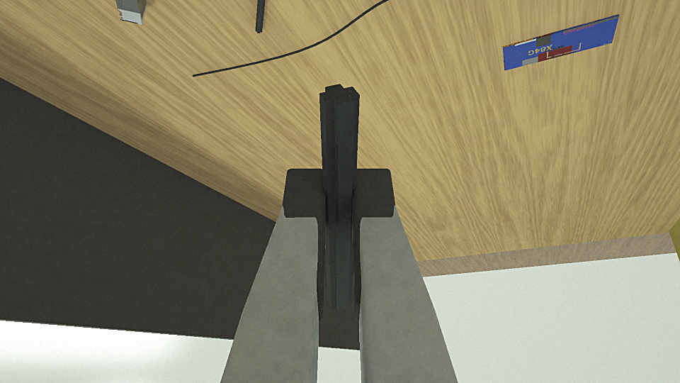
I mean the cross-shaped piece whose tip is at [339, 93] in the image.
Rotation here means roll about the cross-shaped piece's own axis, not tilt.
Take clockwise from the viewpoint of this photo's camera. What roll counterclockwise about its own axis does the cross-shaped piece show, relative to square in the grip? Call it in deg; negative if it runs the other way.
22
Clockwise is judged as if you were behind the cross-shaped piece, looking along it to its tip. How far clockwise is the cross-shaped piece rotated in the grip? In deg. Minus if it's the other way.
22
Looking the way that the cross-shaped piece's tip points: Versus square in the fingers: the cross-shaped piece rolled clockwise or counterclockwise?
Clockwise
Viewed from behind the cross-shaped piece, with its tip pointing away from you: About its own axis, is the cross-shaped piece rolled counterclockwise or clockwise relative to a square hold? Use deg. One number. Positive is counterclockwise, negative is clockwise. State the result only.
-22
